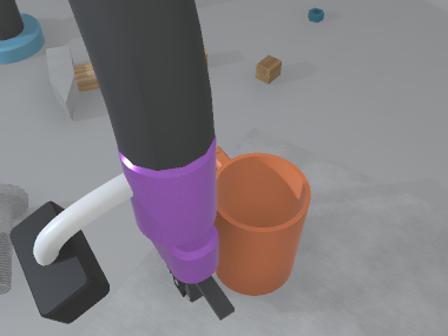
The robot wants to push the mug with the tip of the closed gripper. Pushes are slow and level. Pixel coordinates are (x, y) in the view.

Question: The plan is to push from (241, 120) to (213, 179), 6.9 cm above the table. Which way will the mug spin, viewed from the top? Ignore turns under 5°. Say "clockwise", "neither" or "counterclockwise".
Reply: counterclockwise
